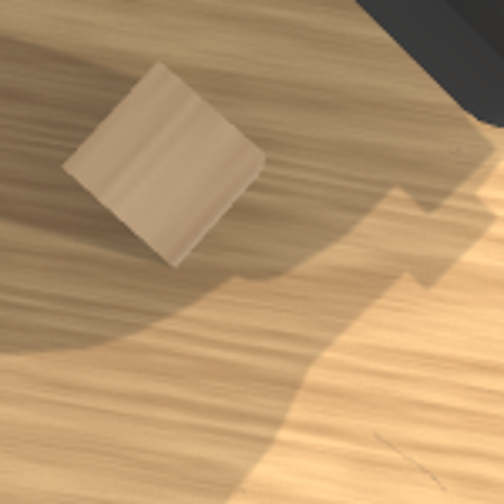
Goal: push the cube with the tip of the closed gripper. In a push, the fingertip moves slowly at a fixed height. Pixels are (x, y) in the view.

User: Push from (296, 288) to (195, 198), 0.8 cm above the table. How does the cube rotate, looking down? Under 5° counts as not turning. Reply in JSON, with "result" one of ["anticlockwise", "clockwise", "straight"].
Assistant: {"result": "straight"}
